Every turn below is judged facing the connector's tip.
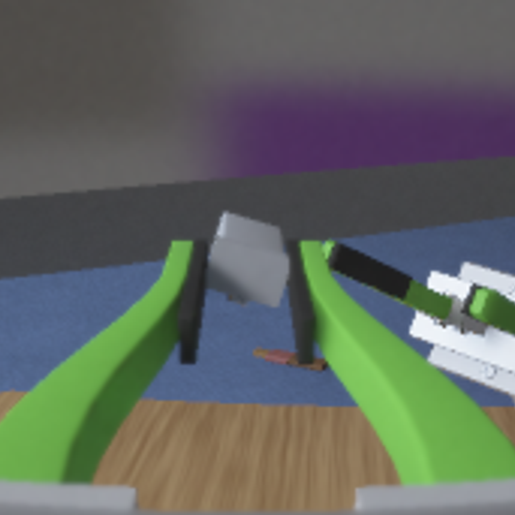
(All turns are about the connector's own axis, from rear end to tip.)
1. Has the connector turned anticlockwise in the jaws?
Yes

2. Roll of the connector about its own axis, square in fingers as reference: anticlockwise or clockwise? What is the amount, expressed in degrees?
Anticlockwise, 17 degrees
